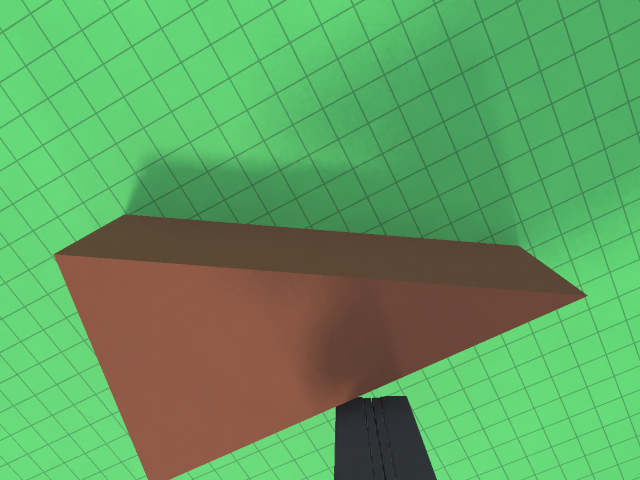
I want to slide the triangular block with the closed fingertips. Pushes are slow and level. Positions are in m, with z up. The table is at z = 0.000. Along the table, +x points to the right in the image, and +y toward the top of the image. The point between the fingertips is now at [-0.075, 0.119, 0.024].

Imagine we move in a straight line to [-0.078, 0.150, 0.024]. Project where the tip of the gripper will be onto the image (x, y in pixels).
[366, 299]

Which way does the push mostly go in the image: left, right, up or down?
up

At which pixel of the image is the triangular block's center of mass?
[268, 318]

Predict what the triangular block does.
It slides, and turns counterclockwise by about 30° (seen from above).

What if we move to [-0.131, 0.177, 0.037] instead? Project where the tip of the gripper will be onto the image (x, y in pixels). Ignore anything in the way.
[74, 192]

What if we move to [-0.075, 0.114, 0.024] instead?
[370, 430]

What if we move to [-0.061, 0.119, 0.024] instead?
[431, 414]

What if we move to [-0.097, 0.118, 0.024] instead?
[284, 417]

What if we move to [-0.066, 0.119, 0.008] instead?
[397, 375]
